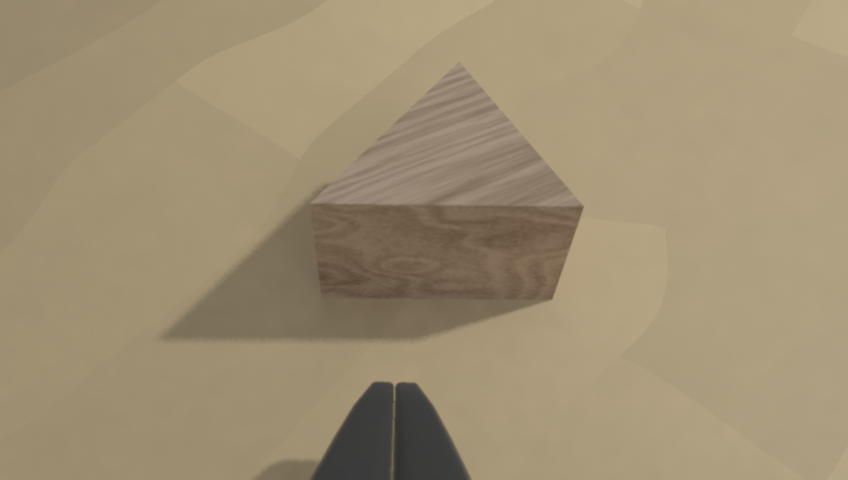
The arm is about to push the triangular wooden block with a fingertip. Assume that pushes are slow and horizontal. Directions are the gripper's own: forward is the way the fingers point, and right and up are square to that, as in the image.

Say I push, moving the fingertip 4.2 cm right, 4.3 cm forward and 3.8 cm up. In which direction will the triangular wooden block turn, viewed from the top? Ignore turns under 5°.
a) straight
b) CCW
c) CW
b

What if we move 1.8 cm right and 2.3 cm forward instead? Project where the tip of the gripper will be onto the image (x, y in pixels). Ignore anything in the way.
(468, 363)

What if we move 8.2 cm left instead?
(0, 391)

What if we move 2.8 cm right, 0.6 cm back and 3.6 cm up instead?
(543, 242)

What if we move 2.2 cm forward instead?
(395, 363)
